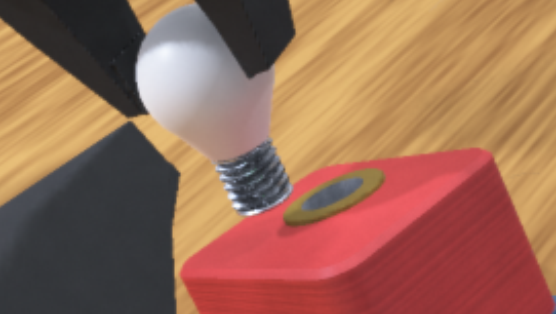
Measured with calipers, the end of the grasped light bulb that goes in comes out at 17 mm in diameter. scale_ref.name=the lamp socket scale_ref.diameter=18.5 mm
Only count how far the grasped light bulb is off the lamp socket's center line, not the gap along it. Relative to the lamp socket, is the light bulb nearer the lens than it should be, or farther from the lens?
Nearer
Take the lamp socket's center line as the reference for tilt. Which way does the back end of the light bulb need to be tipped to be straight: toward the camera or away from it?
The back end needs to be tipped away from the camera.
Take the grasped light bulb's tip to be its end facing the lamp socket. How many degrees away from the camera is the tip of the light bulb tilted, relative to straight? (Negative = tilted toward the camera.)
6°
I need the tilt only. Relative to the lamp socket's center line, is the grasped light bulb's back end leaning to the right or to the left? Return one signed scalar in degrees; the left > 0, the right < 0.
-1
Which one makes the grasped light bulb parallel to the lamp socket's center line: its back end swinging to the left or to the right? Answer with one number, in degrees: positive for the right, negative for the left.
-1
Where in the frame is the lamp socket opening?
[332, 194]
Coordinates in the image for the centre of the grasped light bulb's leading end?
[265, 201]
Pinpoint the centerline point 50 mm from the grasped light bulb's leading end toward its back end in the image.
[185, 28]
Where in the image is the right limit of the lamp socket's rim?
[362, 179]
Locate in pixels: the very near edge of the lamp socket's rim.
[337, 201]
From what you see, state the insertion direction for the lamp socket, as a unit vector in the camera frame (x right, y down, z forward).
[0.42, 0.87, 0.25]
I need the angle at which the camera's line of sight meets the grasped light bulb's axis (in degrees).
69°
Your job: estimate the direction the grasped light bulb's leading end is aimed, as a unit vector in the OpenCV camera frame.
[0.39, 0.85, 0.36]
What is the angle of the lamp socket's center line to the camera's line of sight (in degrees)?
75°
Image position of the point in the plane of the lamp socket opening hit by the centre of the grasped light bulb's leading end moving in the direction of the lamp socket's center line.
[278, 229]
